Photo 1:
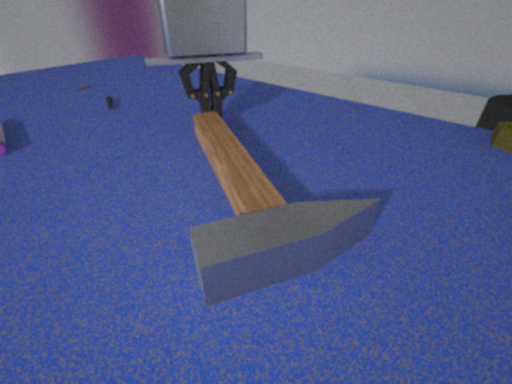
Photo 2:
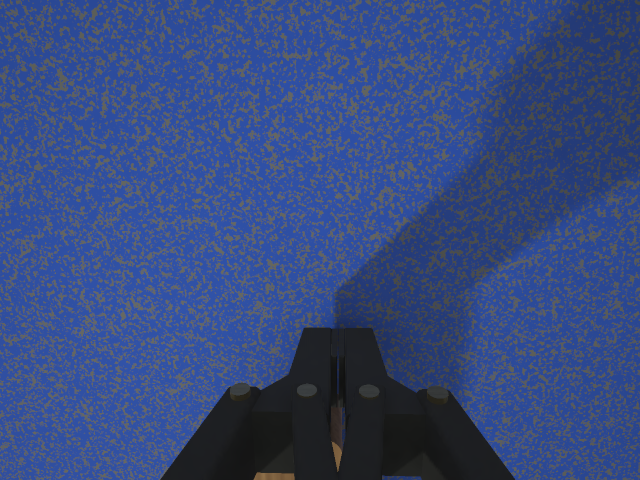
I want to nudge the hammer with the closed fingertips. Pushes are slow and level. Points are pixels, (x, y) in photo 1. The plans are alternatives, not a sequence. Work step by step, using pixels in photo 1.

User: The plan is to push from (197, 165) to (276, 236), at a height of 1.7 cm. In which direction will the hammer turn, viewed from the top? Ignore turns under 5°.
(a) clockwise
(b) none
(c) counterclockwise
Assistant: Center of mass: (270, 231)
Looking along the push, its line passes 0.1 cm right of the center of mass.
The fingertip meets that side 75° from head-on, so it slides along it, and the force ends up left of the center of mass.
That turns it clockwise.
Answer: a

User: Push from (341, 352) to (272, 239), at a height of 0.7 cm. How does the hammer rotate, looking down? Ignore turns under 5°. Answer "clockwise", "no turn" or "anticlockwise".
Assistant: Center of mass: (270, 231)
Looking along the push, its line passes 0.2 cm right of the center of mass.
That leaves almost no lever to turn it.
Answer: no turn
